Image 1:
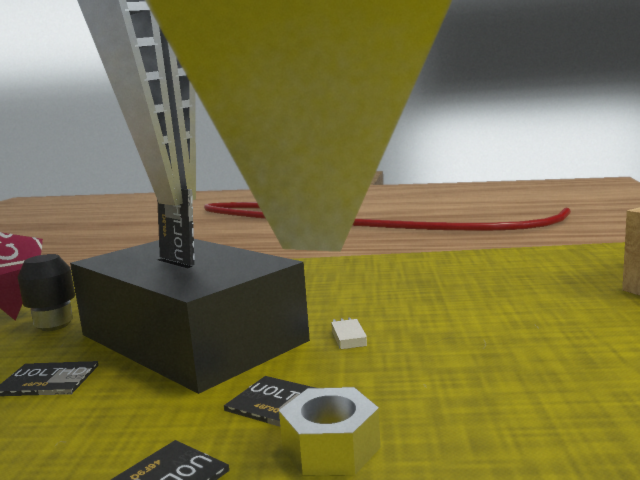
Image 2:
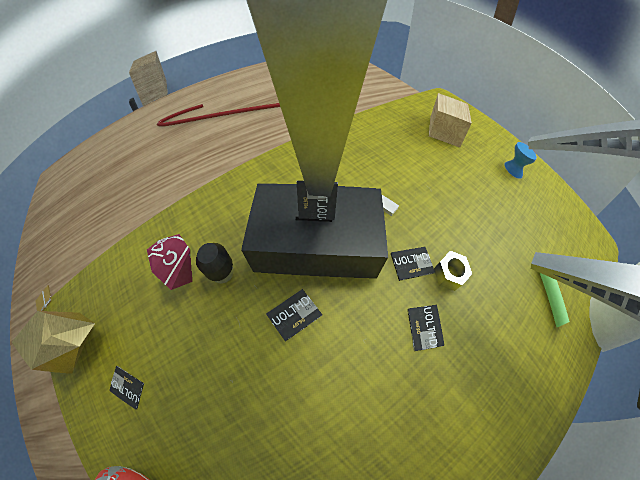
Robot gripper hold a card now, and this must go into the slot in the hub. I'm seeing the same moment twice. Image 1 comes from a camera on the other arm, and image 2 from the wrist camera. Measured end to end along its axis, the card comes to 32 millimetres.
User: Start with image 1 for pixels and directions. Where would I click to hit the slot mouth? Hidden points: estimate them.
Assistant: (174, 263)

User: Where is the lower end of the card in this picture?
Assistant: (176, 261)

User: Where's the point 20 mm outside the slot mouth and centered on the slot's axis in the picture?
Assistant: (168, 218)

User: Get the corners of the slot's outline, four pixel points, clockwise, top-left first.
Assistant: (155, 259), (161, 258), (193, 266), (187, 268)

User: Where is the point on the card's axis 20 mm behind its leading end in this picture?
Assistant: (174, 215)

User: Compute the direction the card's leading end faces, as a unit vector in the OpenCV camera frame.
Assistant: [0.00, 0.98, 0.18]

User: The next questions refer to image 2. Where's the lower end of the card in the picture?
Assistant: (316, 218)

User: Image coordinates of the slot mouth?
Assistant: (313, 219)

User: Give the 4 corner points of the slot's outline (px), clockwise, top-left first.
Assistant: (295, 216), (332, 218), (332, 221), (295, 220)

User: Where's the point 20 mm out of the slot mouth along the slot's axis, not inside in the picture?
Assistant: (313, 200)

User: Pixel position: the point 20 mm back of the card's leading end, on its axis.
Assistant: (317, 196)

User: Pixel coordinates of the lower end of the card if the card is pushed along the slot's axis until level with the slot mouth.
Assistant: (316, 219)

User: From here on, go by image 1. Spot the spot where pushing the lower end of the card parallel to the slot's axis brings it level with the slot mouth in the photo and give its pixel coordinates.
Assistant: (177, 263)

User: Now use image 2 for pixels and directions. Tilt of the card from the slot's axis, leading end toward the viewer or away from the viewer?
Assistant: toward

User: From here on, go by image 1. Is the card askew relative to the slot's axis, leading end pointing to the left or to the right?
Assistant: left

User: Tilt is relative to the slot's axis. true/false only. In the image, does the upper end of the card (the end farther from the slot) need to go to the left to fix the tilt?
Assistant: true
